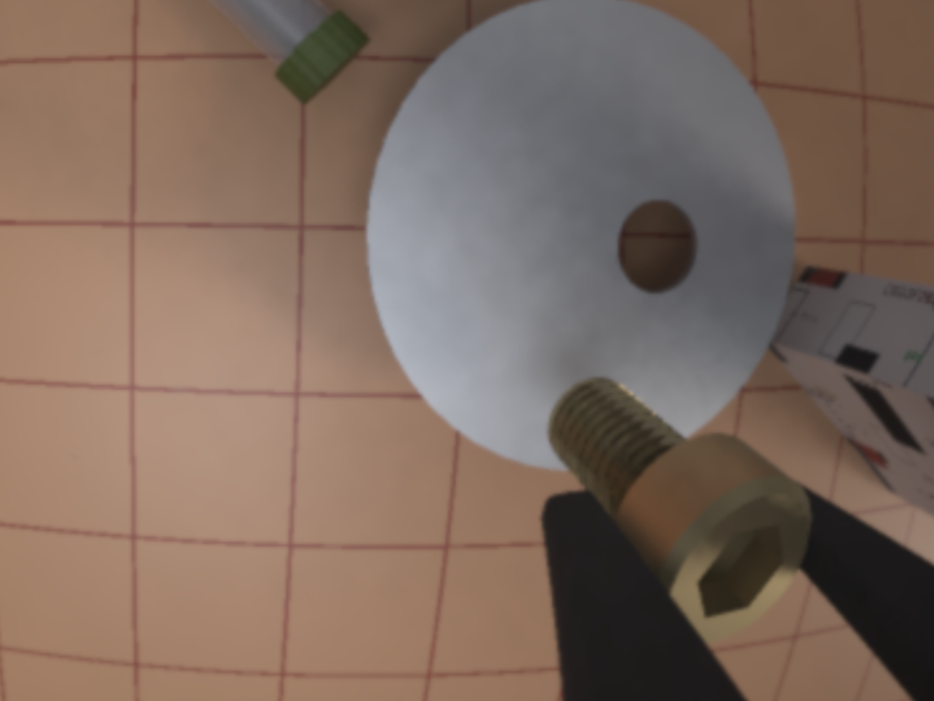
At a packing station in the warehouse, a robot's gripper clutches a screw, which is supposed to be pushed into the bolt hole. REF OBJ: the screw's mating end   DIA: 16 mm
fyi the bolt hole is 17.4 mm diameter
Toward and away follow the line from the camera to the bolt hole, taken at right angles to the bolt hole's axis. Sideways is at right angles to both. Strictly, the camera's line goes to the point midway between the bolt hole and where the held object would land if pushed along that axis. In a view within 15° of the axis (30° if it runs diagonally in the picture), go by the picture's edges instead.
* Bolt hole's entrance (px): [658, 246]
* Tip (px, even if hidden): [587, 419]
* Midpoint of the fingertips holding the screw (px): [664, 491]
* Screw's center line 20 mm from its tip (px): [646, 476]
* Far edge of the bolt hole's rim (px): [694, 263]
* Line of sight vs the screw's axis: 39 degrees
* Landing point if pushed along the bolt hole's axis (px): [556, 394]
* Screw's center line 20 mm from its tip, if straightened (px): [634, 456]
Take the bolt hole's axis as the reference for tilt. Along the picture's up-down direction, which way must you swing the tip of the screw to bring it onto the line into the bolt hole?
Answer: Downward
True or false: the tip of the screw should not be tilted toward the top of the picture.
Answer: True
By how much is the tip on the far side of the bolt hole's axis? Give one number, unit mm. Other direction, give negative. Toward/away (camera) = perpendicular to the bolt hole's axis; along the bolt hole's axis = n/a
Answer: -8
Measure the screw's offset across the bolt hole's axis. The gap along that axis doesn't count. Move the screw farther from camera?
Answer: Yes
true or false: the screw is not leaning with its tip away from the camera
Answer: true
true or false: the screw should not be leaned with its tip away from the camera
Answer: false
